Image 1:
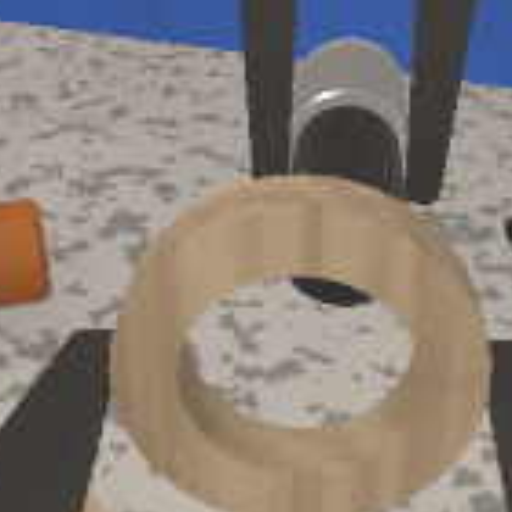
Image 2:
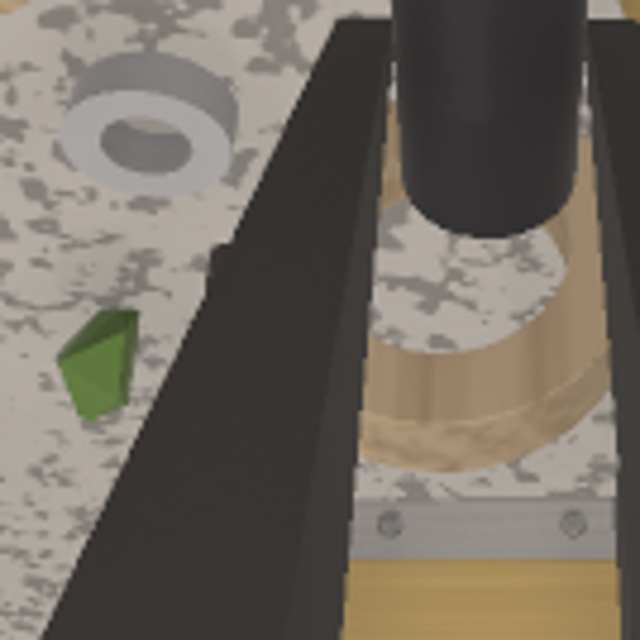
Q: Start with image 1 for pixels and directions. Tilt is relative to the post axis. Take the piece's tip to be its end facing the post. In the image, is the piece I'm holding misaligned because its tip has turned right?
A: No
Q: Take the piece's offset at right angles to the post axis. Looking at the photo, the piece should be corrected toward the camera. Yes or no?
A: Yes
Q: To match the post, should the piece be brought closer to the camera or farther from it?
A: Closer
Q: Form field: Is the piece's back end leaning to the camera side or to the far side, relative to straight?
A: The back end leans 2° to the far side.
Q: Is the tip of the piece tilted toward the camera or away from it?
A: toward
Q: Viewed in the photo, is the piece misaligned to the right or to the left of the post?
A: Left
